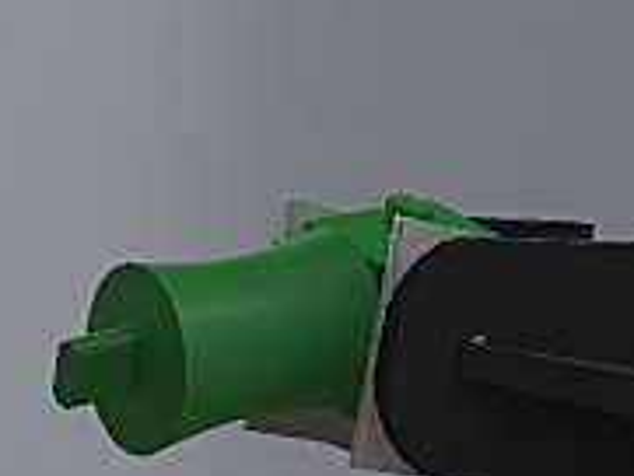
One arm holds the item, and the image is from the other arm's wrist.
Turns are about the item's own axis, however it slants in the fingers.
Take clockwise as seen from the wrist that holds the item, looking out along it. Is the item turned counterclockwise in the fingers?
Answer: Yes
